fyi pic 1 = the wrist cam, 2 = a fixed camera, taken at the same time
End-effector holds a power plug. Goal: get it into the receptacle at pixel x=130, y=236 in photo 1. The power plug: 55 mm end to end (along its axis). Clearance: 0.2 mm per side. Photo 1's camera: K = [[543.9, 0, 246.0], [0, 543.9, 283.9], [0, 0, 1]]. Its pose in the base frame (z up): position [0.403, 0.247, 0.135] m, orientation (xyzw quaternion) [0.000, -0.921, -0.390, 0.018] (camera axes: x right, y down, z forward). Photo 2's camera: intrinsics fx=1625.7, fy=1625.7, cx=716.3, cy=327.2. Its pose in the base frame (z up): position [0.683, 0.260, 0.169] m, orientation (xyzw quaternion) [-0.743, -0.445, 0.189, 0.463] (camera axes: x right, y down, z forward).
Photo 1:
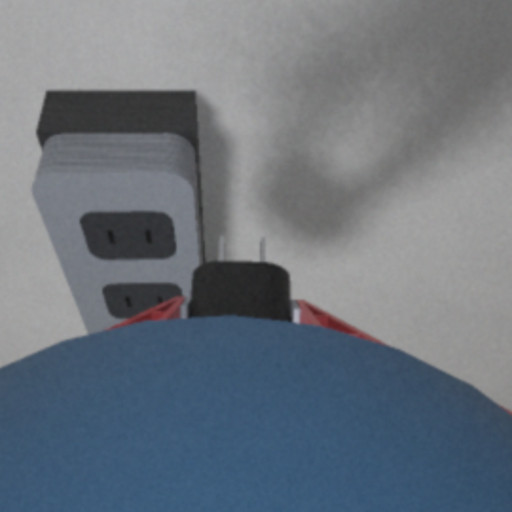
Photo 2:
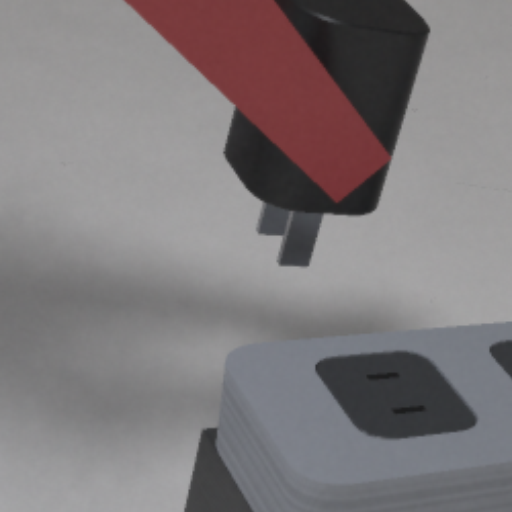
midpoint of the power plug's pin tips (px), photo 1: x=242, y=241
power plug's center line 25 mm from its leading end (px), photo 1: x=240, y=311
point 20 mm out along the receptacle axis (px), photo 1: x=123, y=283
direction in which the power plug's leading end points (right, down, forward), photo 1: [0.02, -0.86, 0.51]
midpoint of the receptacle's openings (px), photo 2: x=396, y=392
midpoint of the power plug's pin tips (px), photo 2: x=281, y=249
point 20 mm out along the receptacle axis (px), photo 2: x=410, y=302
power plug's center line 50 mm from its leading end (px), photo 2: x=344, y=22
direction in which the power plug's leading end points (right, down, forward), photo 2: [-0.35, 0.85, 0.40]
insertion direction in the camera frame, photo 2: [-0.23, 0.87, 0.44]
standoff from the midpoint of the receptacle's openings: 0.0124 m
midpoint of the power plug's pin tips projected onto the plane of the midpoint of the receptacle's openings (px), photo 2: x=275, y=303
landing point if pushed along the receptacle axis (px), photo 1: x=241, y=213
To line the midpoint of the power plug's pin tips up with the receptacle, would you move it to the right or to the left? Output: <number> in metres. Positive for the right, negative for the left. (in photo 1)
-0.0368
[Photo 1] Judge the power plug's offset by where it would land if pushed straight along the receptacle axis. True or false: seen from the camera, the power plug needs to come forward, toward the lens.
False
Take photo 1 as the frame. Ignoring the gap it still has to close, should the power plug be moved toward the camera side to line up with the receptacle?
No
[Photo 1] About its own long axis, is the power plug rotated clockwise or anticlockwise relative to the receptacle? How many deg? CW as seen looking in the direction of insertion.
0°
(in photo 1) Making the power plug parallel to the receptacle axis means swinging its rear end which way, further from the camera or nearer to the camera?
nearer
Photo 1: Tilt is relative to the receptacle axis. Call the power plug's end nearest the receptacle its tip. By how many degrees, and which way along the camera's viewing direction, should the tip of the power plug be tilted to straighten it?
7° away from the camera
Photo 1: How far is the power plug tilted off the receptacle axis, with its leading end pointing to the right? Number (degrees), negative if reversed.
2
